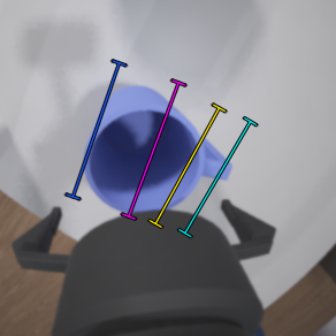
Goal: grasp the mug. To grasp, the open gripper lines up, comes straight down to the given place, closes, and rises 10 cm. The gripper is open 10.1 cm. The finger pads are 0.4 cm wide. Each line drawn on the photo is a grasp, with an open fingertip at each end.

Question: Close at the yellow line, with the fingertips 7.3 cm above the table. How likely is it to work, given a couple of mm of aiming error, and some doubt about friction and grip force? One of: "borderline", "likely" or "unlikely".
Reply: likely
